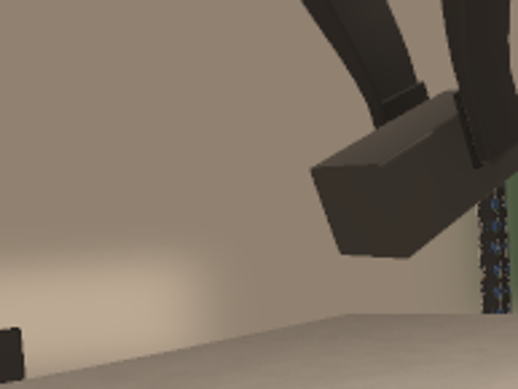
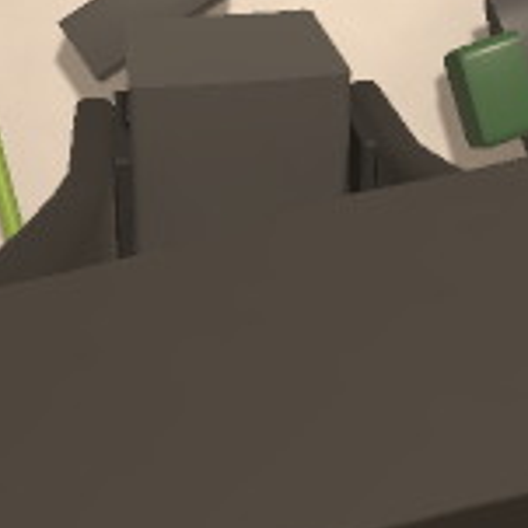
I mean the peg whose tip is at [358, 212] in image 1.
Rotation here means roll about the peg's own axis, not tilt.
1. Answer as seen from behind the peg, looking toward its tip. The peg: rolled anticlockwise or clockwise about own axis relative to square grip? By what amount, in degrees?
0°
